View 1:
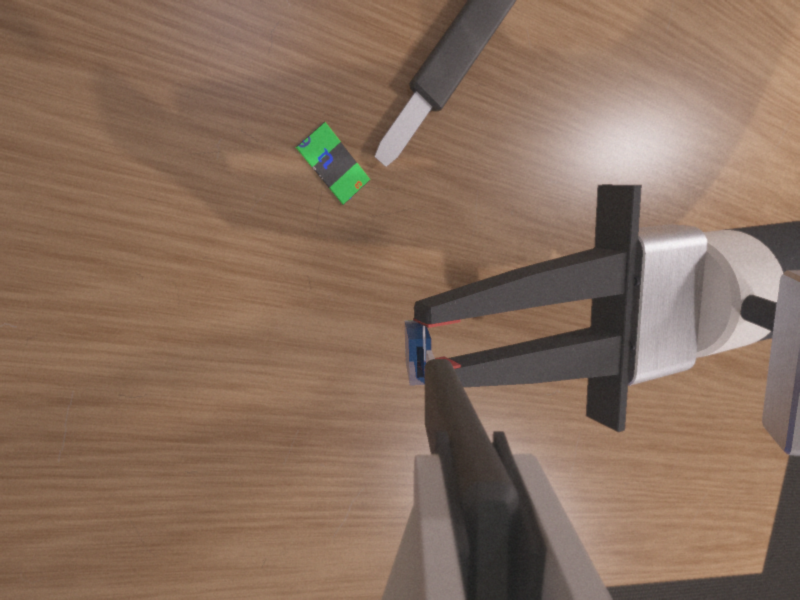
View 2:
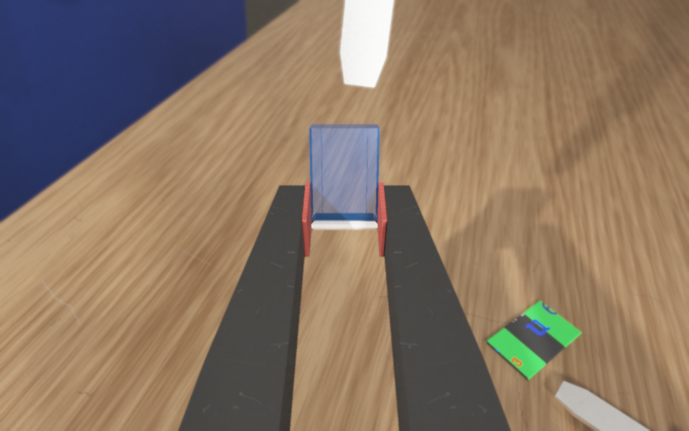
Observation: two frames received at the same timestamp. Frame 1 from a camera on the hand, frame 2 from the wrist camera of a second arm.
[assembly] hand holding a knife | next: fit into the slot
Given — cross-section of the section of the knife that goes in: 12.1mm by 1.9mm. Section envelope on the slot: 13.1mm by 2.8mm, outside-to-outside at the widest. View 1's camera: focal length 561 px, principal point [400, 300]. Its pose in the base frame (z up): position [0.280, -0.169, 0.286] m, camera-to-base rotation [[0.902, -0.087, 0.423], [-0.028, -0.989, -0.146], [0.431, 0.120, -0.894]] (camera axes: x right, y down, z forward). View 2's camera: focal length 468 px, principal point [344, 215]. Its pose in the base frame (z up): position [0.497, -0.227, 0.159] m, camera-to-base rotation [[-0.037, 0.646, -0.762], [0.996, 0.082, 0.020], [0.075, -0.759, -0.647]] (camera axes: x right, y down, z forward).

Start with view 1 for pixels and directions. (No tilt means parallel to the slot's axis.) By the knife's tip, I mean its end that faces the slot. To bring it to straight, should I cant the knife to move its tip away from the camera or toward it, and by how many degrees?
Tip toward the camera, 7°
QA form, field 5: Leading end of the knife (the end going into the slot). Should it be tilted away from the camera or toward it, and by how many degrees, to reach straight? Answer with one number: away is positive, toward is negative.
-7°
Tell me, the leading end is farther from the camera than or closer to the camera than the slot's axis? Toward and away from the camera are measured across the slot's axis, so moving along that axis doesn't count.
closer
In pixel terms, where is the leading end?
[427, 361]
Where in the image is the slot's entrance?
[420, 362]
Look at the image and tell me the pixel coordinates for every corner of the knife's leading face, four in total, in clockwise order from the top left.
[426, 351], [428, 351], [428, 372], [426, 372]
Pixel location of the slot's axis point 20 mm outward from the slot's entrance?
[425, 380]
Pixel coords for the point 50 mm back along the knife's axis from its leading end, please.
[440, 400]
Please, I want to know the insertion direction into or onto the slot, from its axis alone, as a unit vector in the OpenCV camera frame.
[-0.05, -0.23, 0.97]
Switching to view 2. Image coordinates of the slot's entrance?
[344, 126]
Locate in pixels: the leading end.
[359, 85]
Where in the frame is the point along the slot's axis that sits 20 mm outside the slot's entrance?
[344, 51]
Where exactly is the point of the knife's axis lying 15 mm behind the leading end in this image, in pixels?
[366, 26]
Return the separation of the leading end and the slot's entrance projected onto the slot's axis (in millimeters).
11.2 mm
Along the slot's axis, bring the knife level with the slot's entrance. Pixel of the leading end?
[358, 126]
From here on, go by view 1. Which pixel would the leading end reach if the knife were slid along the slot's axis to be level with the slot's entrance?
[424, 352]
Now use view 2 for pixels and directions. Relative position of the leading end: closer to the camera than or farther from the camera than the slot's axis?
closer
